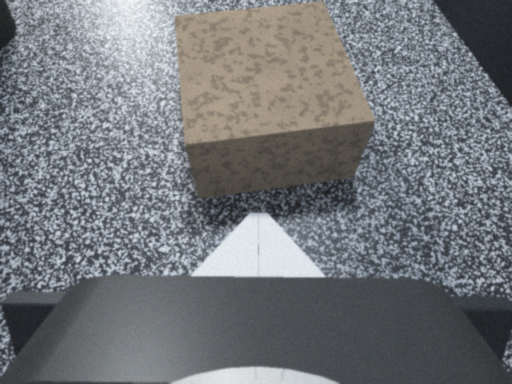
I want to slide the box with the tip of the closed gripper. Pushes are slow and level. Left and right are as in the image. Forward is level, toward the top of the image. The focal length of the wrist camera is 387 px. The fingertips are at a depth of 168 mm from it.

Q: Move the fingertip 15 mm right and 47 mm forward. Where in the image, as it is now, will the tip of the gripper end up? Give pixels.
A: (288, 139)

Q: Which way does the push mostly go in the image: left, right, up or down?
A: up

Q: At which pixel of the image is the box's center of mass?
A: (263, 95)

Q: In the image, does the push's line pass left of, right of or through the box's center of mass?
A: Right of it

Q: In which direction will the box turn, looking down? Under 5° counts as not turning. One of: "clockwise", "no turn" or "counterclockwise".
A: counterclockwise
